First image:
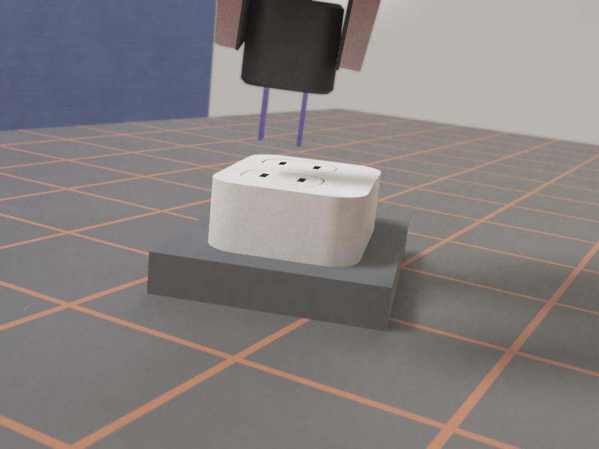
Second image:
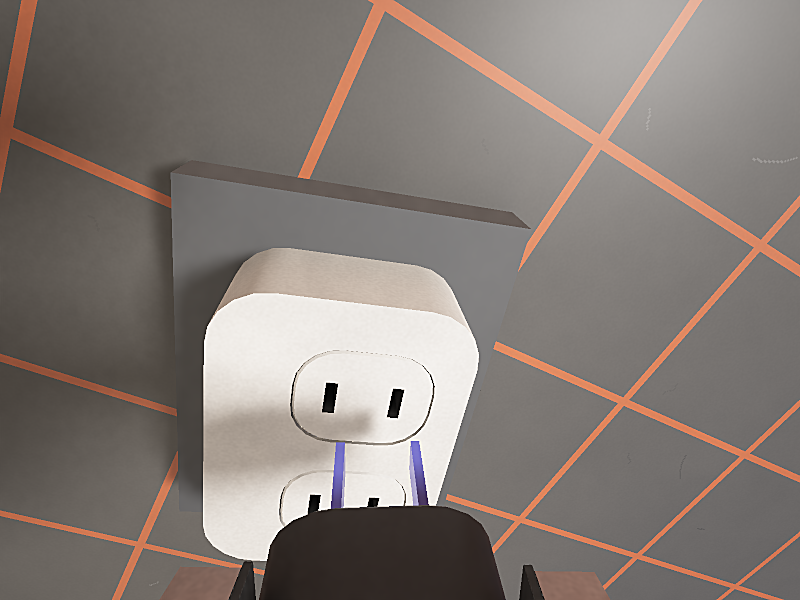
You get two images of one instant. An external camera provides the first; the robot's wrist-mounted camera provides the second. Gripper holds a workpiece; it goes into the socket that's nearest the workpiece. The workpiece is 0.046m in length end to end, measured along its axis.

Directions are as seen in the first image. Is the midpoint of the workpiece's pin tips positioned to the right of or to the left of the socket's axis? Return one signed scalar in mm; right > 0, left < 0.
-2.1

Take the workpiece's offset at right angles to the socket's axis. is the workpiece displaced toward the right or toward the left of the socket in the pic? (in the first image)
toward the left

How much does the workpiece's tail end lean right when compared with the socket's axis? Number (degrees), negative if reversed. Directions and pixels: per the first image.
2

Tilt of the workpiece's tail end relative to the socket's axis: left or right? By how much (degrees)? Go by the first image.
2° right

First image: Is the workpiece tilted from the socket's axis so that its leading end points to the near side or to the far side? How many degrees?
2° to the far side

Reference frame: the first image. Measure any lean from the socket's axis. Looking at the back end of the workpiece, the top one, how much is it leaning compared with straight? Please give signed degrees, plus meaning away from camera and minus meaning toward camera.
-2°

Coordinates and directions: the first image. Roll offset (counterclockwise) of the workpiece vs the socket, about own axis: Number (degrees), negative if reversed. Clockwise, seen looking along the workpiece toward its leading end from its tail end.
9

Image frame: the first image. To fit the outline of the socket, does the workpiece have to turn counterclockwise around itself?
no

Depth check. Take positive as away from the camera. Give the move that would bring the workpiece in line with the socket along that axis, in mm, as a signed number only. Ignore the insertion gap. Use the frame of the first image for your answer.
-3.1

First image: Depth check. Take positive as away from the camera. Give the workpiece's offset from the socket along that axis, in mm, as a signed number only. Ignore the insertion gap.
+3.1
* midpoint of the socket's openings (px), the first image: (282,177)
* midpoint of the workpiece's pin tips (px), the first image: (279,142)
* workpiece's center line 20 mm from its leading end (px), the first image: (287,81)
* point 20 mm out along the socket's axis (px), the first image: (288,116)
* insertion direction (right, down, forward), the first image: [-0.10, 0.97, 0.23]
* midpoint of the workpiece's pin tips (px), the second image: (377,454)
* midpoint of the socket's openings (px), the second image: (363,400)
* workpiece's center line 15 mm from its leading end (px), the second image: (380,528)
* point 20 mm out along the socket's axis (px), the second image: (366,483)
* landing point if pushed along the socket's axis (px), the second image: (374,412)
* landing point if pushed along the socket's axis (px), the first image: (276,175)
